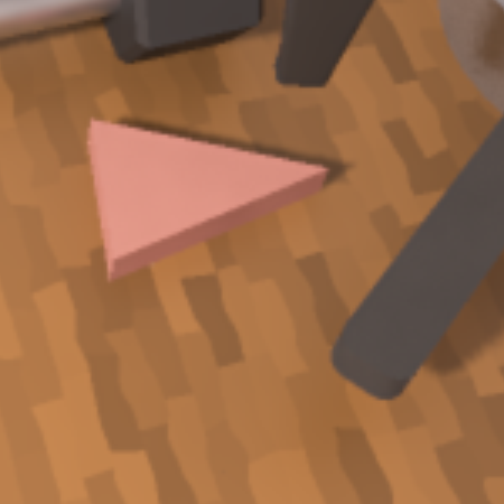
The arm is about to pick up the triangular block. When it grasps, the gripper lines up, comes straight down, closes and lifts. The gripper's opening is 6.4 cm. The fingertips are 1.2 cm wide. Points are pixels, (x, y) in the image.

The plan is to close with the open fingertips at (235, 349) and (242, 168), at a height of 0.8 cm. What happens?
A finger hits the triangular block on the way in.
